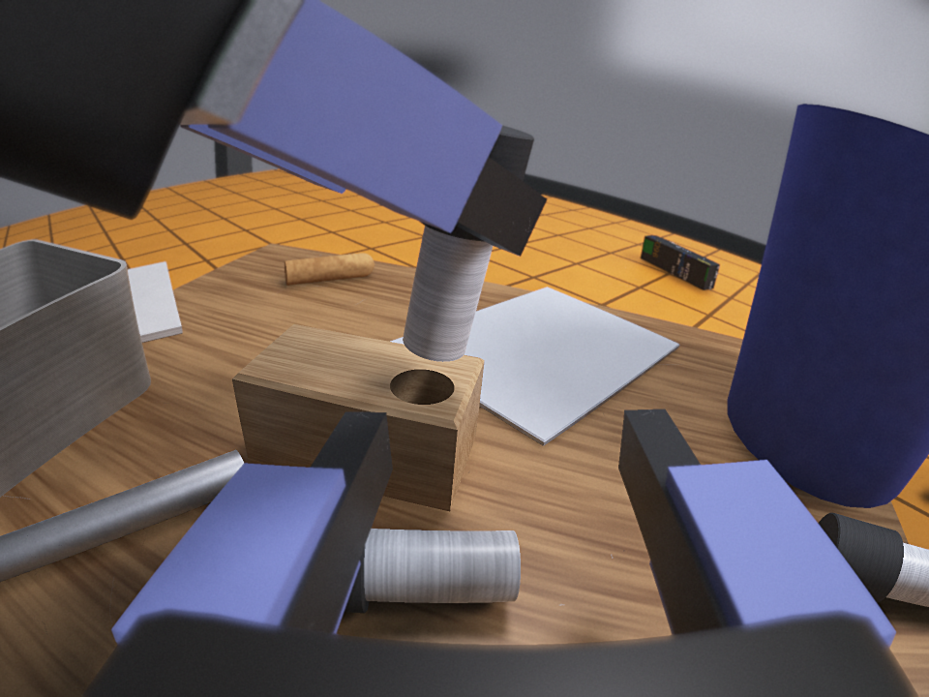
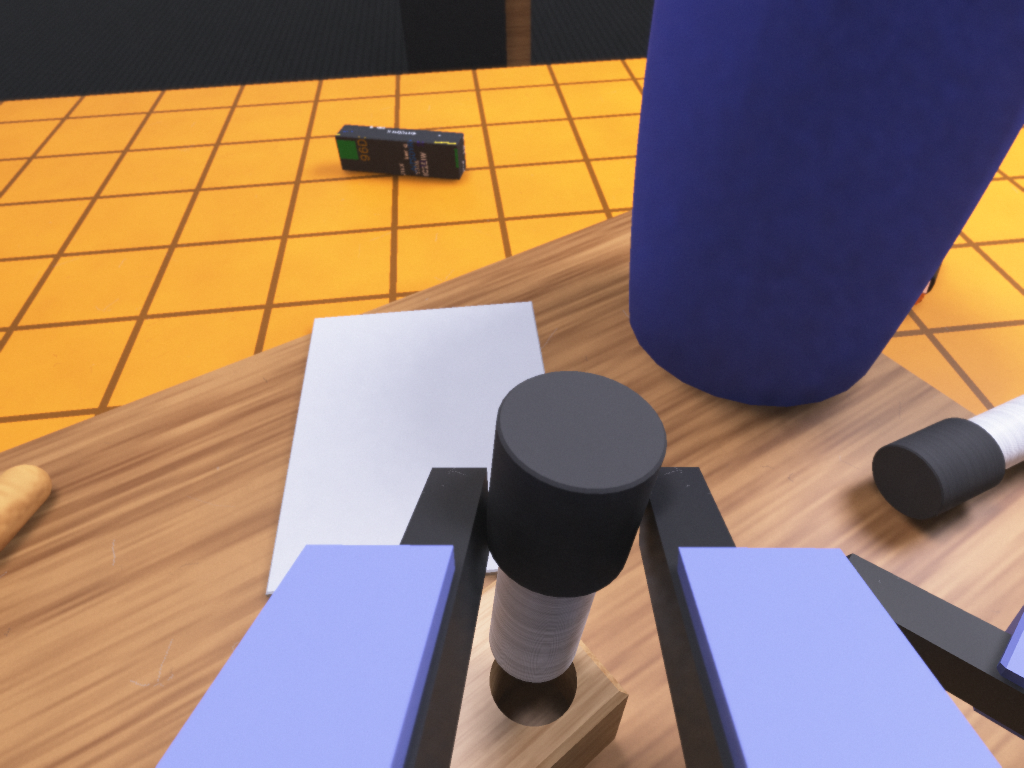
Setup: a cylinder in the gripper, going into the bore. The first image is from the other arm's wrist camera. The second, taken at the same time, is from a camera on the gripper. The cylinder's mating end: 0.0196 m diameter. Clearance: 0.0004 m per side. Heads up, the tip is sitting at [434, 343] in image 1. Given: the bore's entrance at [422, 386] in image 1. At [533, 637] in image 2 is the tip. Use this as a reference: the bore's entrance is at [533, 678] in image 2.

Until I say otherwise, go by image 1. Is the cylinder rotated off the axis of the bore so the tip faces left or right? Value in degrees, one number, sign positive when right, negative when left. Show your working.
Tip at [434, 343]
30 mm back along its center line: [454, 252]
If it were straight, that would be at [440, 249]
The difference has a component of 15.0 px right
At about 3.57 px/mm, that's 15.0 / 3.57 = 4.2 mm
Its back end leans asin(4.2 / 30) = 8° that way, so its tip points left
So: -8
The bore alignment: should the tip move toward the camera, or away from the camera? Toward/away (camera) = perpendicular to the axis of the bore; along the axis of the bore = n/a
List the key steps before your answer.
Image 1: tip at [434, 343], bore at [422, 386]
Image 2: tip at [533, 637], bore at [533, 678]
Let g be the gap along the axis, d the offset away from image 1's camera, and s the offset to the right in image 1
s ≈ 3.1 mm
In image 1 it looks 13.1 mm out along the axis: 0.84 g + 0.55 d - 0.01 s = 13.1
In image 2 it looks -0.1 mm across the axis (right is positive): -0.81 d + 0.58 s = -0.1
Solving: g = 14.1 mm, d = 2.3 mm
So: toward
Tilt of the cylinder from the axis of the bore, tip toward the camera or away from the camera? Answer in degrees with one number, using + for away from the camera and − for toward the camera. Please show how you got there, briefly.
Tip at [434, 343]
30 mm back along its center line: [454, 252]
If it were straight, that would be at [440, 249]
The difference has a component of 1.2 px toward the camera
At about 1.09 px/mm, that's 1.2 / 1.09 = 1.1 mm
Its back end leans asin(1.1 / 30) = 2° that way, so its tip points away from the camera
So: 2
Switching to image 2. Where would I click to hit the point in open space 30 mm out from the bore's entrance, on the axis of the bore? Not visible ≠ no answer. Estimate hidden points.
[533, 624]
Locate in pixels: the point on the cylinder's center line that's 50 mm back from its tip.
[566, 493]
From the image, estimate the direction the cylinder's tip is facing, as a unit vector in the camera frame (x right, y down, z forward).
[-0.09, 0.75, 0.66]
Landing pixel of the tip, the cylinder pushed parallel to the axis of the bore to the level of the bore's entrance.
[533, 662]
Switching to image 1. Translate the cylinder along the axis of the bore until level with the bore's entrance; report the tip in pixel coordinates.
[432, 382]
